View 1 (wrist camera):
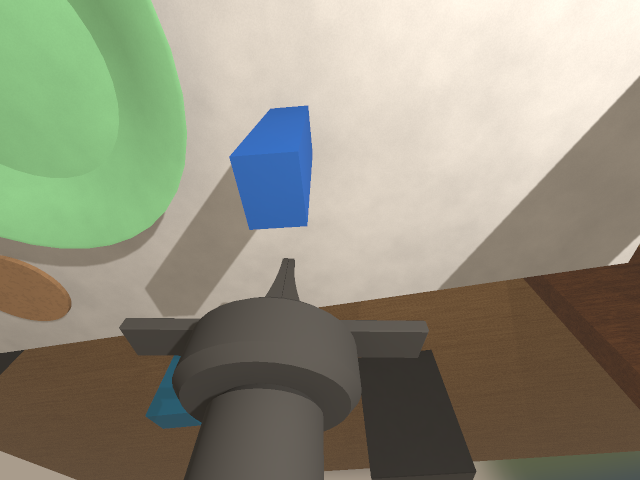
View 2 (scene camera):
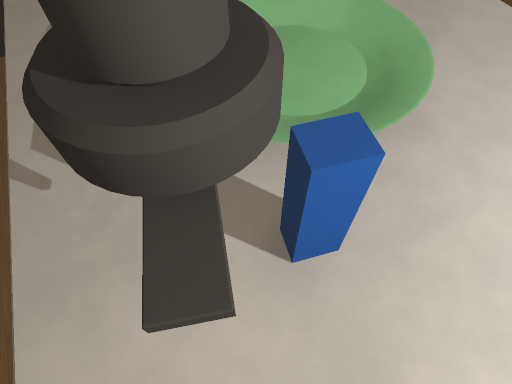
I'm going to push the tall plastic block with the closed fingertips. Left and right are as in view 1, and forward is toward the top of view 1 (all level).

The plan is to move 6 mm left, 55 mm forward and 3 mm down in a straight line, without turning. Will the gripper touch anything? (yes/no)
yes
